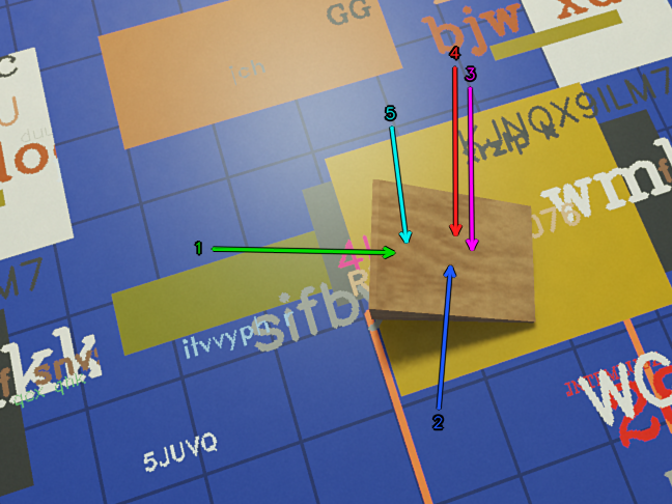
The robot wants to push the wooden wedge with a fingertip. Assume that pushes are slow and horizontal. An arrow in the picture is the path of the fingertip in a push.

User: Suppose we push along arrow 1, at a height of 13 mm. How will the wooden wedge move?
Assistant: It slides along with almost no turn.

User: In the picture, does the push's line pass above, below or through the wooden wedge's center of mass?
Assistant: Through it

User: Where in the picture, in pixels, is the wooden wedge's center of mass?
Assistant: (433, 256)

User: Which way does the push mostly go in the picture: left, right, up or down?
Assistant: right
